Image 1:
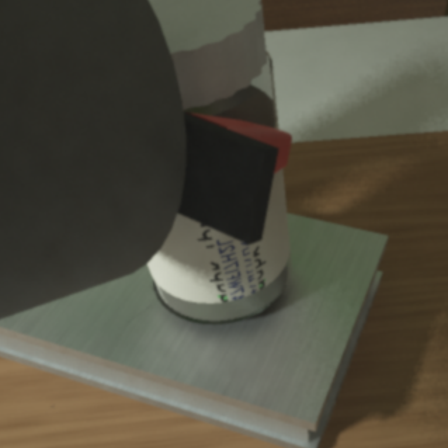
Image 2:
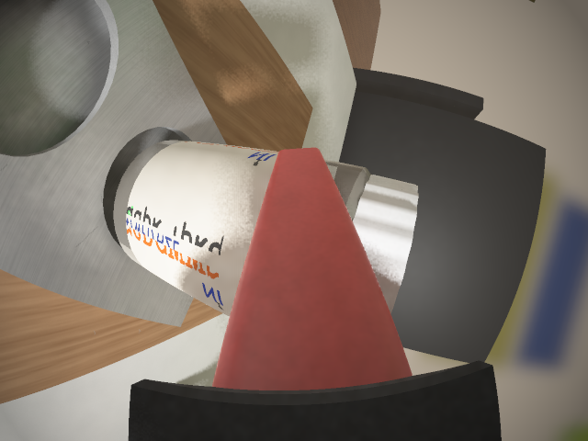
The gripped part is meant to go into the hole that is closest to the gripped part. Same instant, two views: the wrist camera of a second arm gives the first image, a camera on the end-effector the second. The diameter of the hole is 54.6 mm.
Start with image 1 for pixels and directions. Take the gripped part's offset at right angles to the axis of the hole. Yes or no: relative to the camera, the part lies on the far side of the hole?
No

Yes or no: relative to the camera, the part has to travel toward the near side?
No

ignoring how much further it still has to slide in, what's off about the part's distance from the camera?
it's too close

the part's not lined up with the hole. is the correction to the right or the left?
to the left

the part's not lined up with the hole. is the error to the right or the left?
to the right

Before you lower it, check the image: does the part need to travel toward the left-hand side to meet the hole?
Yes

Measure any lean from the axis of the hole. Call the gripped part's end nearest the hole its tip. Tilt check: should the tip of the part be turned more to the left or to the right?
left

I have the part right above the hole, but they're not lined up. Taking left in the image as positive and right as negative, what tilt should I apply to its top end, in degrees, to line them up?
-2°

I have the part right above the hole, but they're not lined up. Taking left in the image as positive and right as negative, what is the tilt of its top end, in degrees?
2°
